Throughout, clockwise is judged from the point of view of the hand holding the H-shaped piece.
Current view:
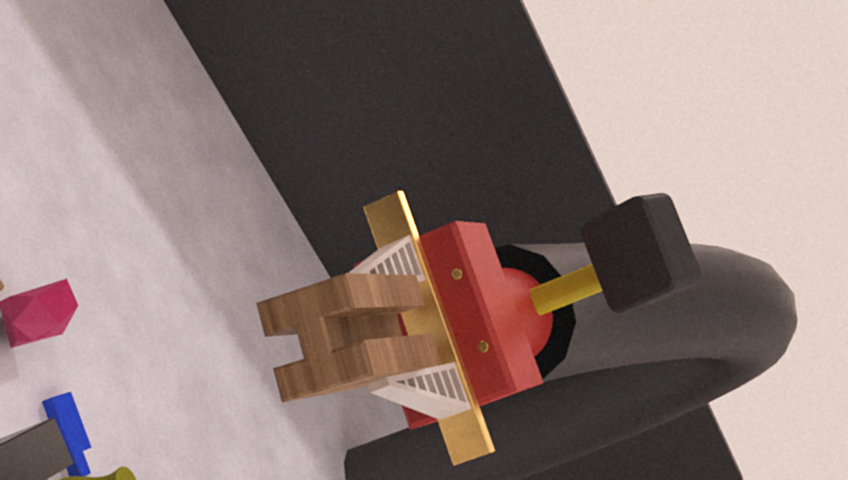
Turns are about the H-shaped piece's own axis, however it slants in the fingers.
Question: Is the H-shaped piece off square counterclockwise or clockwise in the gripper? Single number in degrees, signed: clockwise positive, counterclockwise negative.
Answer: -4
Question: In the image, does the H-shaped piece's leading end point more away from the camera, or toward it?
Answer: toward
